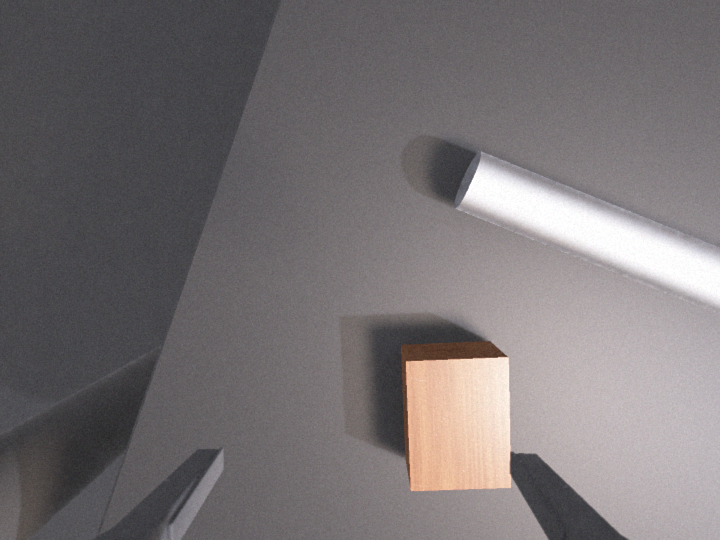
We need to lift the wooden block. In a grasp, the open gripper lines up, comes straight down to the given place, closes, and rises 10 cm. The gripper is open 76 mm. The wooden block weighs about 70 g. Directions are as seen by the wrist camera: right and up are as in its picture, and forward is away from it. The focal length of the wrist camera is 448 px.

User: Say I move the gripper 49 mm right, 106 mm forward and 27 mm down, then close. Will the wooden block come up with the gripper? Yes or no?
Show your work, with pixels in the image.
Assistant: Open fingertips: [384, 424] and [536, 426]
Their height above the table: 35 mm
Way in: clear.
Between the pads: nothing. They close 2 mm short of it.
Answer: No

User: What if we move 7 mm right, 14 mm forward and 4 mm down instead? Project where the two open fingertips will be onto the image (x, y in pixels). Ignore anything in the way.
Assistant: [262, 453] and [519, 456]

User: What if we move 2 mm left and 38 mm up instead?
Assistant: [217, 315] and [502, 317]

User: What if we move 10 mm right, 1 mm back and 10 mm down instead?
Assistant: [260, 496] and [548, 501]

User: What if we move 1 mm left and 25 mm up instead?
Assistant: [219, 363] and [505, 366]
